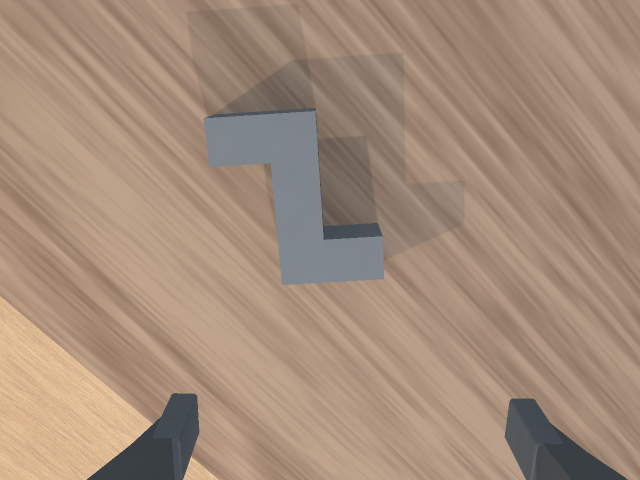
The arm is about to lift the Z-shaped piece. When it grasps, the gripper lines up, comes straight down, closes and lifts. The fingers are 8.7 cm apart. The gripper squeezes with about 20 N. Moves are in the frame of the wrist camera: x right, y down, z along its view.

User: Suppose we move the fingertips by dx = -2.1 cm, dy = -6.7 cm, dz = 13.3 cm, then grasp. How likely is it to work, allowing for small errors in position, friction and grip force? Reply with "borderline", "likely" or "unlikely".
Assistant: likely
